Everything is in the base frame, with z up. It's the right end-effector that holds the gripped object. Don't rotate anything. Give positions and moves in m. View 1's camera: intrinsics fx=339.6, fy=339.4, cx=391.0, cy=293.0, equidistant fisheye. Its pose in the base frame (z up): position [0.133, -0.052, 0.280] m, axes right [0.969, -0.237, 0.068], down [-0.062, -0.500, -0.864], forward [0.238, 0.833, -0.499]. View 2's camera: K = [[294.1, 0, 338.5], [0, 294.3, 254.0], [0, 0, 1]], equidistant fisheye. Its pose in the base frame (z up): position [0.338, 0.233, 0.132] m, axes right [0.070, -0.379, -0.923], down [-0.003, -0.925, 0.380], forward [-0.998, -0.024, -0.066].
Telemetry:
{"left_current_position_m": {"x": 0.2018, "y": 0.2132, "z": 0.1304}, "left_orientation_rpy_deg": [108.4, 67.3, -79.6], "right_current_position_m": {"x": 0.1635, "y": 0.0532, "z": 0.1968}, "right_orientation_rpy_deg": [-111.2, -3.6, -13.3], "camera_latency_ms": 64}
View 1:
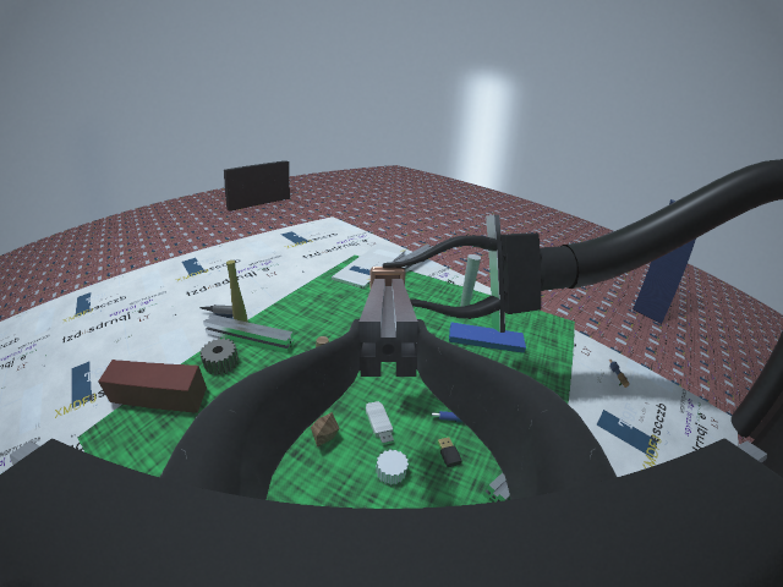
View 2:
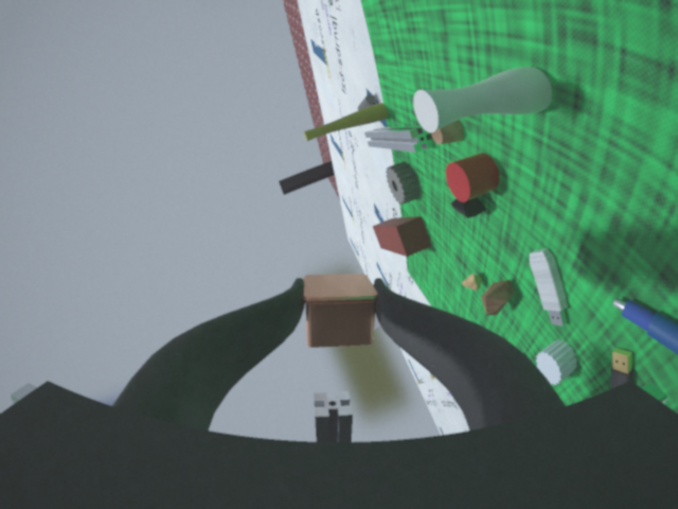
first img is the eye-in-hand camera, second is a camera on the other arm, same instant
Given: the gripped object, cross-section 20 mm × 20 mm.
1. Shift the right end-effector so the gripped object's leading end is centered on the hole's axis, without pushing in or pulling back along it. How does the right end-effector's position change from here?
{"x": -0.0007, "y": -0.0009, "z": -0.0026}

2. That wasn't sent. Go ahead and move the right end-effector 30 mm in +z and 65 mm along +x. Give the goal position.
{"x": 0.2285, "y": 0.0532, "z": 0.2268}

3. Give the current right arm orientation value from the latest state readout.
[-111.2, -3.6, -13.3]
